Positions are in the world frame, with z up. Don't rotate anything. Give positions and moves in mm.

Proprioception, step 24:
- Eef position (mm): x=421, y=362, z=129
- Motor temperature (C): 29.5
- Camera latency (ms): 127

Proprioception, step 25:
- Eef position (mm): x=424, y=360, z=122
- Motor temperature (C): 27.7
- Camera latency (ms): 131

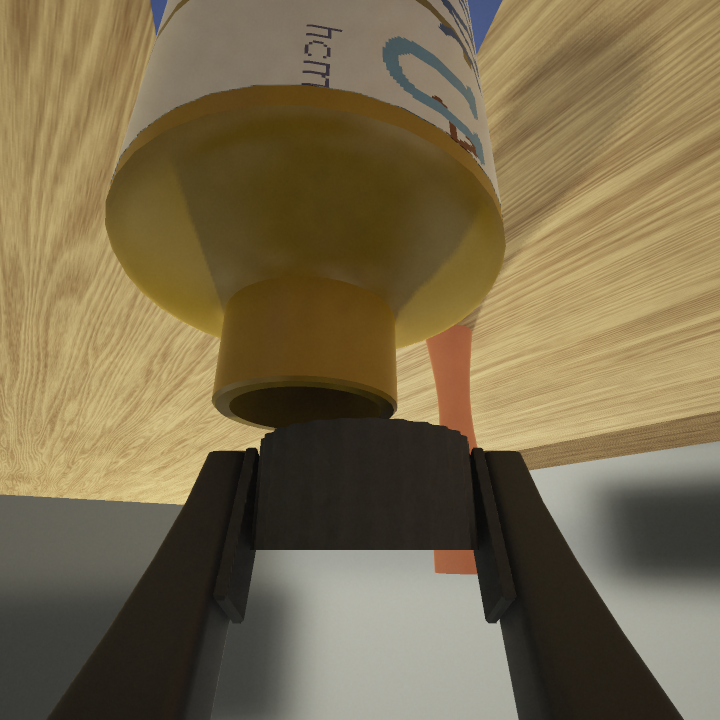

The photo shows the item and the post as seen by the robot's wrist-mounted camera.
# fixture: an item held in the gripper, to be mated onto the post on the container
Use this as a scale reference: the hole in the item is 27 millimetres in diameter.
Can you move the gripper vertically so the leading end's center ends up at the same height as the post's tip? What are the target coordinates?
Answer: x=424, y=360, z=119
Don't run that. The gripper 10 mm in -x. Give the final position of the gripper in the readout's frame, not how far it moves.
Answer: x=414, y=360, z=122
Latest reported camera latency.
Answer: 131 ms
